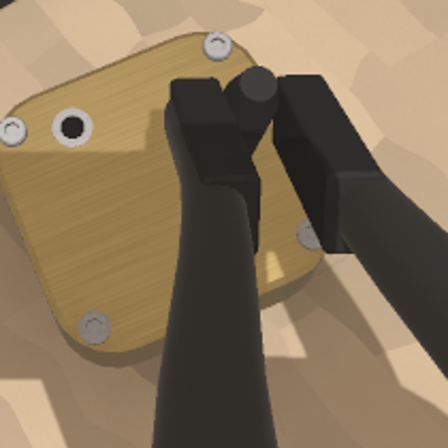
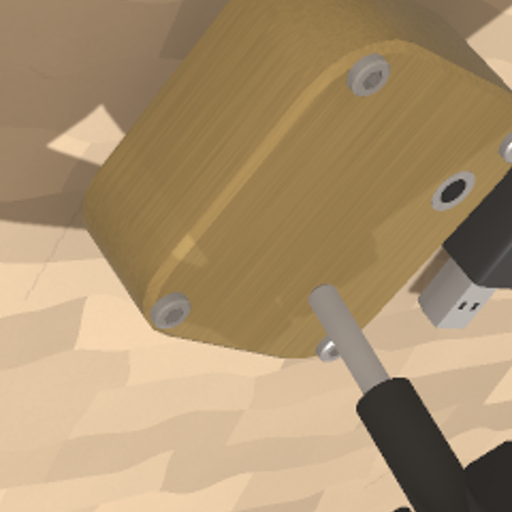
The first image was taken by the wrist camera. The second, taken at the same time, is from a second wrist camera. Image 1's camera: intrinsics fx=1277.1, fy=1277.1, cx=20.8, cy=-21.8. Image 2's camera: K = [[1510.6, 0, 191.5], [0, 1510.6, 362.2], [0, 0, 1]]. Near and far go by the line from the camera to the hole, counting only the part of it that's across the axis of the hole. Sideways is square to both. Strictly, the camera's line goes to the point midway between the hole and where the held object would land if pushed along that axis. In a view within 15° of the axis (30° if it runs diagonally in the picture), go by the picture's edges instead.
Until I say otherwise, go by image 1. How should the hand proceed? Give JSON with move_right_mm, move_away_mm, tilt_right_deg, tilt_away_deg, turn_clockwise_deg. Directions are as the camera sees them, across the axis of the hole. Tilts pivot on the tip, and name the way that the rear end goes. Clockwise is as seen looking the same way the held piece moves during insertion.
{"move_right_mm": -23.6, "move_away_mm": 12.2, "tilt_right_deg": -5, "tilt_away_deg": 0, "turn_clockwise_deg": 0}
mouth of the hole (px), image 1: (72, 127)
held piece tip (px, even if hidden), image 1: (210, 182)
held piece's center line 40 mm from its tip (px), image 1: (248, 103)
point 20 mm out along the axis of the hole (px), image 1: (66, 89)
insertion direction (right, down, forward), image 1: [0.09, 0.42, 0.91]
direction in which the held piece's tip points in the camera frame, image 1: [0.00, 0.42, 0.91]
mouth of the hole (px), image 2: (453, 191)
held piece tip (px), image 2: (319, 291)
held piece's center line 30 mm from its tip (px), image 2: (429, 472)
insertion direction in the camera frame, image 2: [-0.48, -0.71, 0.52]
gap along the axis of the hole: 7.5 mm
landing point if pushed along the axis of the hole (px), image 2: (290, 253)
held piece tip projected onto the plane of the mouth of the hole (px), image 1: (208, 193)
